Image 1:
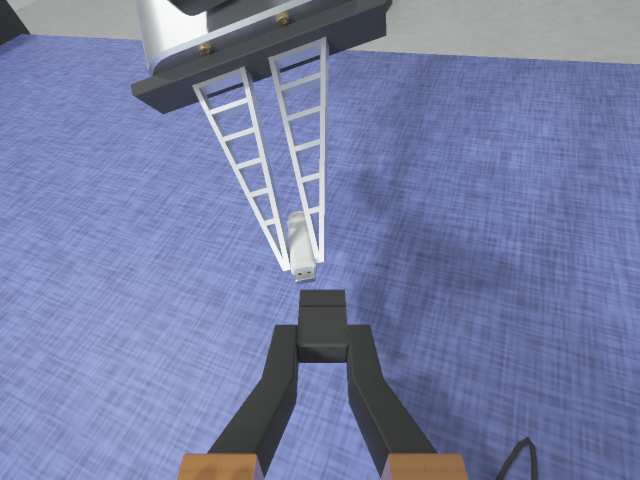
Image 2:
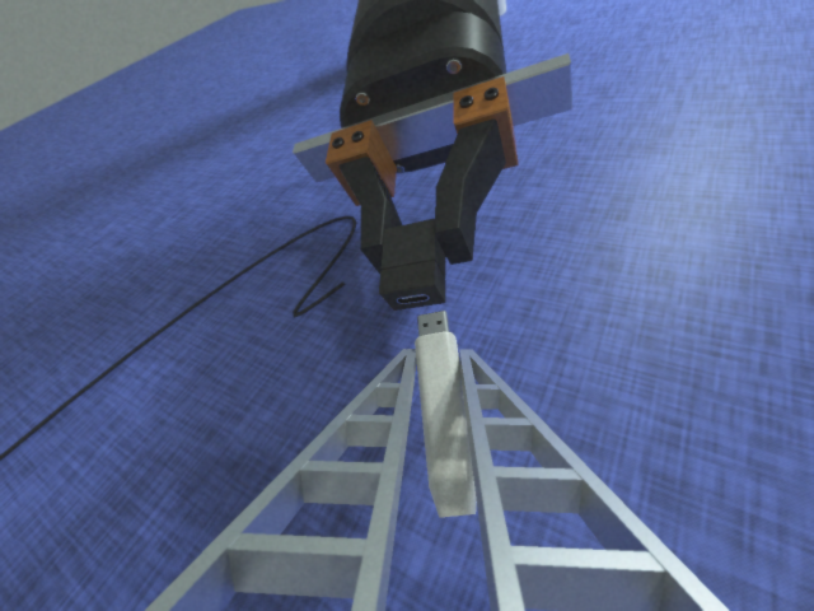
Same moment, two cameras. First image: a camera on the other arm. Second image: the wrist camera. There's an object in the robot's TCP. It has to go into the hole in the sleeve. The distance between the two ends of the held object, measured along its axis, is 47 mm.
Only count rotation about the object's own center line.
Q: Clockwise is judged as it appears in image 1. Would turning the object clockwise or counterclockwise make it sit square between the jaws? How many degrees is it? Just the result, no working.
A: 11° counterclockwise
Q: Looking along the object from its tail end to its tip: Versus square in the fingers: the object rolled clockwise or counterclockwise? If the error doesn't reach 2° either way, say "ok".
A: counterclockwise
